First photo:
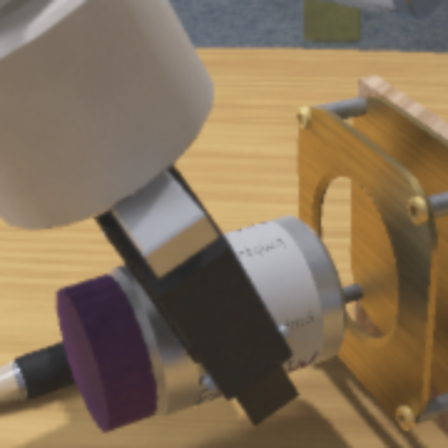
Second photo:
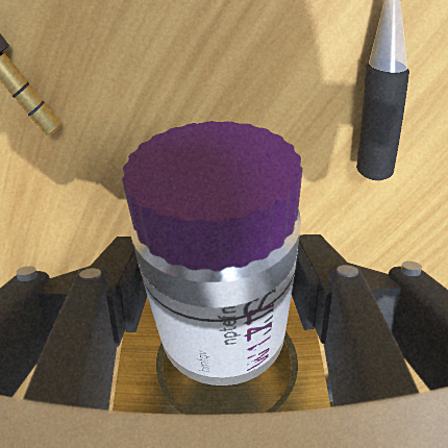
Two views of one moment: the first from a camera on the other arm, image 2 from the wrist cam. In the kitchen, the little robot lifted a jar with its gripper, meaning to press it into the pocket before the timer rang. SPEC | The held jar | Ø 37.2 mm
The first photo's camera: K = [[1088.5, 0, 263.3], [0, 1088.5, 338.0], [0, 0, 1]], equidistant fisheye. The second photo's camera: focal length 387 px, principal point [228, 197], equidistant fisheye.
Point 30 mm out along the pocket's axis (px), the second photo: [227, 311]
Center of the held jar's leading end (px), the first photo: [313, 285]
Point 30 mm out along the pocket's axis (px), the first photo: [244, 288]
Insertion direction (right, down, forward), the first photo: [0.91, -0.26, 0.32]
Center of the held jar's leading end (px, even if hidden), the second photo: [223, 333]
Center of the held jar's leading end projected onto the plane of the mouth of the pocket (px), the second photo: [223, 351]
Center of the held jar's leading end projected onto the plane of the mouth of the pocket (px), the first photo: [354, 274]
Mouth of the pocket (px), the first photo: [352, 259]

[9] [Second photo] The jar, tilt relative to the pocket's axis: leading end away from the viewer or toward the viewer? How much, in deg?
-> 1.5° toward

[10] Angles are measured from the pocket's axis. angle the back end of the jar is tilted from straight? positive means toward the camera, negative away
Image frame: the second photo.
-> -1.5°

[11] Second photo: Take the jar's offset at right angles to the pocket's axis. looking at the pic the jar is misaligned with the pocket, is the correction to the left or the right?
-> to the right

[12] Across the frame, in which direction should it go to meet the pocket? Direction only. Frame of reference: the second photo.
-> right
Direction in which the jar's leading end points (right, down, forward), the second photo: [0.03, 0.79, 0.62]

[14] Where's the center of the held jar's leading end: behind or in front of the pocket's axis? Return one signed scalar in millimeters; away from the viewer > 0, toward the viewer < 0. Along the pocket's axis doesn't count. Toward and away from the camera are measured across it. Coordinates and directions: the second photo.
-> +4

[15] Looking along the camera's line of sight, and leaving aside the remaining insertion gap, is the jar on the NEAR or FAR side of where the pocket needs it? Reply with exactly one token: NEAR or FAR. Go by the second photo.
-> FAR
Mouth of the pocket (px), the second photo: [227, 361]
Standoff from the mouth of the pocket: 12 mm
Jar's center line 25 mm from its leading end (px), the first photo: [223, 314]
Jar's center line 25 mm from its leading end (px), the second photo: [219, 282]

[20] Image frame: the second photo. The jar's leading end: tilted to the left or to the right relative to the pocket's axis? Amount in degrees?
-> 2.0° right
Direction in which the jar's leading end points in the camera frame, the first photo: [0.89, -0.30, 0.33]
